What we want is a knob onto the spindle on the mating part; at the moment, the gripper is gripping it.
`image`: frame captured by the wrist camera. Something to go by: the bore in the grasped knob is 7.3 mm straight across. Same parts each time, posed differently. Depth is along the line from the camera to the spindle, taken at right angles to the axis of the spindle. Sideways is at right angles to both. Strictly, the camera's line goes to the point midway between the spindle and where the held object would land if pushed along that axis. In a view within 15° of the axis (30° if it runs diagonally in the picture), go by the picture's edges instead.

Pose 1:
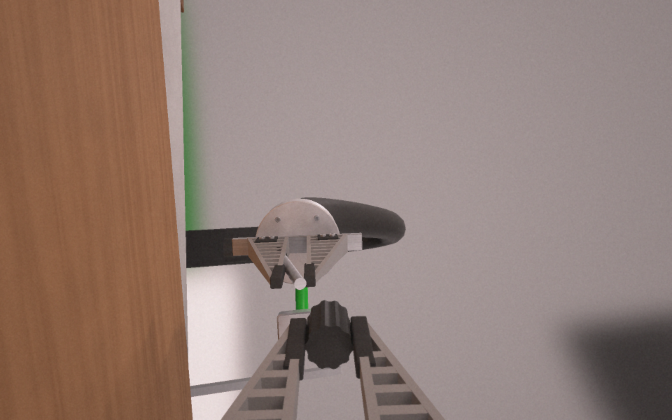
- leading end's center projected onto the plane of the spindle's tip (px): [302, 283]

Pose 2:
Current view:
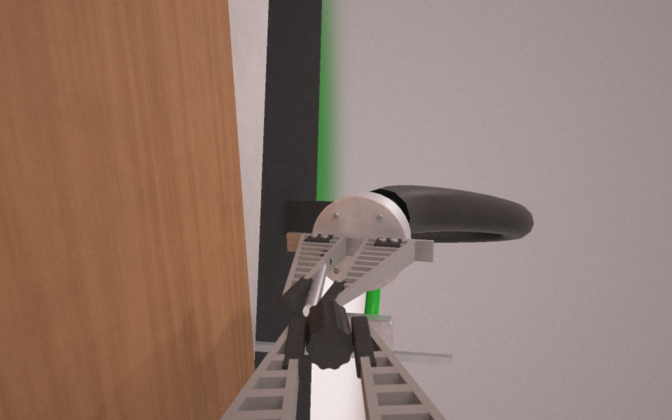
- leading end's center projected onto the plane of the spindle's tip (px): [328, 309]

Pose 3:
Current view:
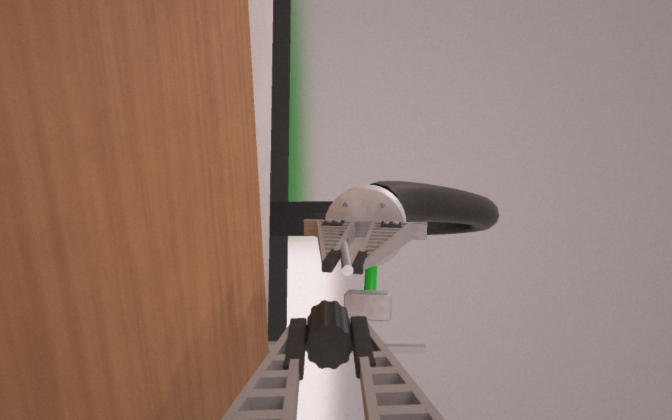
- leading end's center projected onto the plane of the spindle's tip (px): [327, 268]

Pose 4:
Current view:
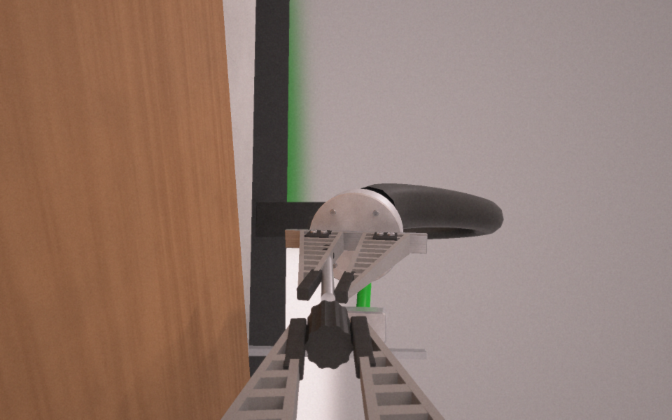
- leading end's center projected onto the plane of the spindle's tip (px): [328, 299]

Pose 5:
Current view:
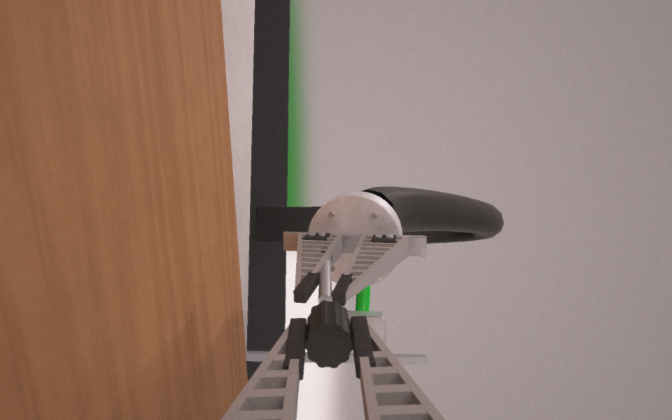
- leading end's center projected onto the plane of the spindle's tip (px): [328, 302]

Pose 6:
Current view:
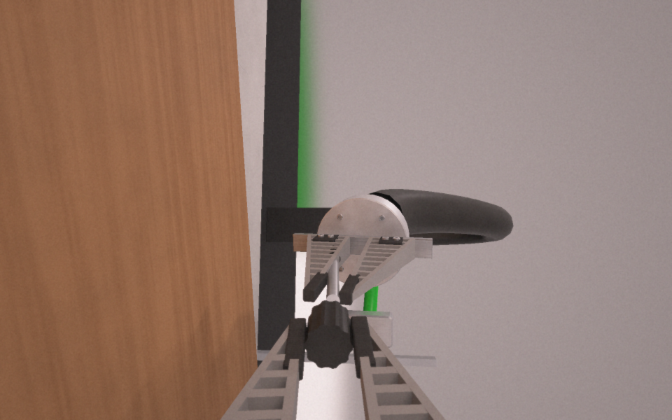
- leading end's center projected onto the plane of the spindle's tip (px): [330, 295]

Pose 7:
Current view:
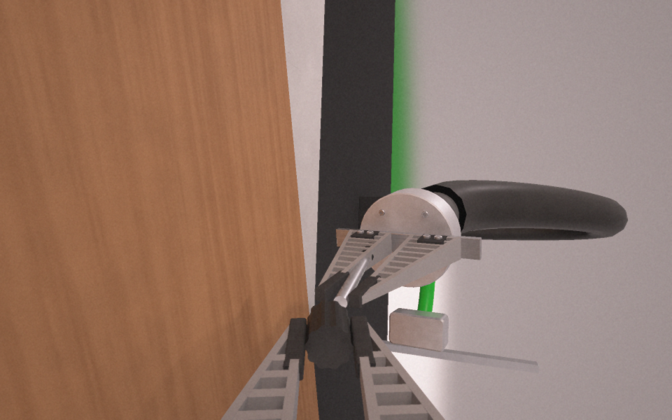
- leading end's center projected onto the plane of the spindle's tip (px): [340, 298]

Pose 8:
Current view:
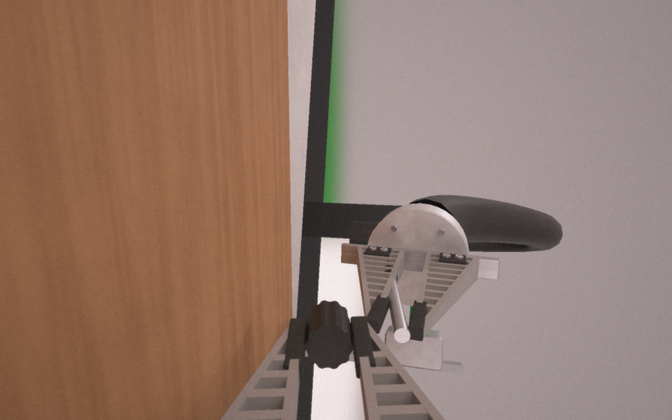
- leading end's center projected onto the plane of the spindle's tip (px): [329, 316]
